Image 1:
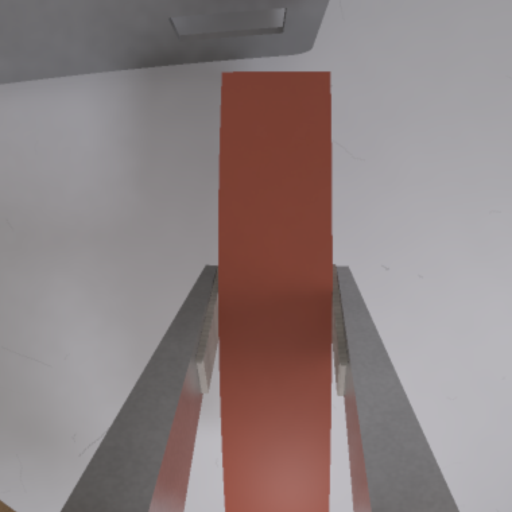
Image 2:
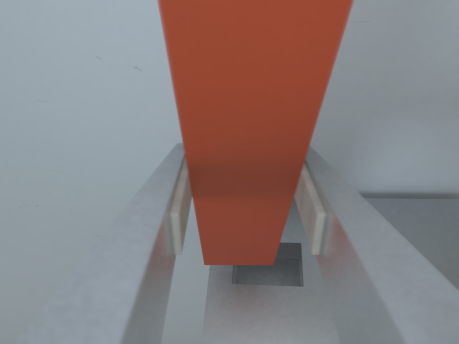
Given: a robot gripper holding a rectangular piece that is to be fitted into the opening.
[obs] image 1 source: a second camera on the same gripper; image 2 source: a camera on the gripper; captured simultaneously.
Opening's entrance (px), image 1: [229, 25]
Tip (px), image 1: [277, 80]
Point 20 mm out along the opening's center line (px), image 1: [235, 113]
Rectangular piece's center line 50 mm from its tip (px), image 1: [276, 312]
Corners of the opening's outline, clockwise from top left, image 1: [167, 18], [286, 8], [283, 33], [179, 41]
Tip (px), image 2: [238, 245]
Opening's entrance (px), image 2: [267, 262]
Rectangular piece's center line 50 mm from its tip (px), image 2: [243, 158]
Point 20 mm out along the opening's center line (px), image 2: [266, 238]
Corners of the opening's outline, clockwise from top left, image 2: [234, 241], [301, 242], [303, 286], [231, 283]
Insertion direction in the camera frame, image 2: [0.10, 0.59, 0.80]
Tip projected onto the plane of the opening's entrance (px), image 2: [241, 260]
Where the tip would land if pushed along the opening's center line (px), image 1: [272, 23]

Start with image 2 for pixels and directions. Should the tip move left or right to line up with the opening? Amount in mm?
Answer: Right, 9.5 mm

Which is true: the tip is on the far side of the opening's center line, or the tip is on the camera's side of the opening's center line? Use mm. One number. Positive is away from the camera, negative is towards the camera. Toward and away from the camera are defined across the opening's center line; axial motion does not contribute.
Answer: +1.8

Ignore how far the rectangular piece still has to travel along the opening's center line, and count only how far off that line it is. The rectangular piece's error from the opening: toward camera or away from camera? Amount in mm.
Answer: Away from camera, 1.8 mm.

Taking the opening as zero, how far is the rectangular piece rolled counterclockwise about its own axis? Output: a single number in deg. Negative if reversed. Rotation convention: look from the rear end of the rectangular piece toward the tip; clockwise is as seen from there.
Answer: +4

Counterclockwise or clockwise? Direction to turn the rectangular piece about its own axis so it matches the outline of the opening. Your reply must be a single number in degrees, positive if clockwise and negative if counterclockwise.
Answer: +4

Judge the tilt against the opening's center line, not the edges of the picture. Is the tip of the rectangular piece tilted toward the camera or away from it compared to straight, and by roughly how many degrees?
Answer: Away from the camera, 3°

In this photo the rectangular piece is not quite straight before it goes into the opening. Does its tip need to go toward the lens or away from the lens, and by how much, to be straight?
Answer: Toward the lens, 3°

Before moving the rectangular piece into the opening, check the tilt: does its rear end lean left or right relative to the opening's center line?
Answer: Right

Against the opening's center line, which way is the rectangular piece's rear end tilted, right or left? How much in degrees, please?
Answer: Right, 5°

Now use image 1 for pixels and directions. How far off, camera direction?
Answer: 0.7 mm too far from the camera.
